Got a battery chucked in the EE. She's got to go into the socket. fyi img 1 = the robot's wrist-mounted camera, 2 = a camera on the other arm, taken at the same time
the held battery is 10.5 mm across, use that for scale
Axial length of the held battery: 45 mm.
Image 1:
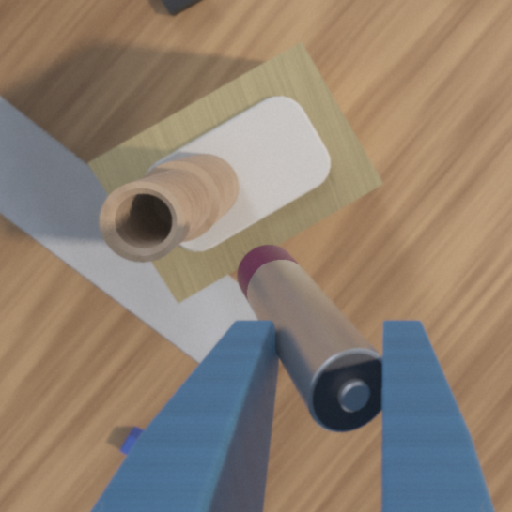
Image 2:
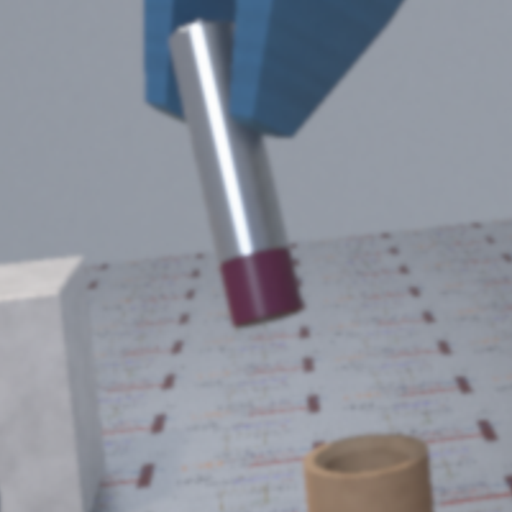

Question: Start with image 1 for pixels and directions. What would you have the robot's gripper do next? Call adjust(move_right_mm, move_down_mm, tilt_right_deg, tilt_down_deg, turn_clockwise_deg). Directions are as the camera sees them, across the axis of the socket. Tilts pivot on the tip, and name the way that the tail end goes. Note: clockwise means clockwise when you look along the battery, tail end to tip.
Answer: adjust(-25.2, -7.3, -18, -5, 0)
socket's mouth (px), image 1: (142, 222)
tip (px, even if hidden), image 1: (265, 272)
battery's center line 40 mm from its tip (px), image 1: (340, 376)
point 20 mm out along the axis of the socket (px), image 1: (106, 242)
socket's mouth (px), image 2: (365, 454)
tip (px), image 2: (268, 320)
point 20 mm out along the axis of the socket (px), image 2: (351, 300)
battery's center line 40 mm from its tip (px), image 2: (208, 56)
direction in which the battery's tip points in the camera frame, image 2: [0.25, 0.94, -0.21]
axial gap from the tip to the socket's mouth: 13.3 mm
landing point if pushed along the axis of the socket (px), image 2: (277, 411)
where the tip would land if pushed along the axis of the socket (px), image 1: (272, 255)

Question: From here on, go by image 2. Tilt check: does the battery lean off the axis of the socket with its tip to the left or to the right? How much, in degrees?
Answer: right, 8°

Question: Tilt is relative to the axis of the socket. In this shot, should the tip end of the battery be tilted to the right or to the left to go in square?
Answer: It should be tilted to the left.

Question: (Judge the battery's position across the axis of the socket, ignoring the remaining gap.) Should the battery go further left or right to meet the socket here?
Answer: right

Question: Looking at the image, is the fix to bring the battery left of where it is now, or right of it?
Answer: The fix is to bring it right.
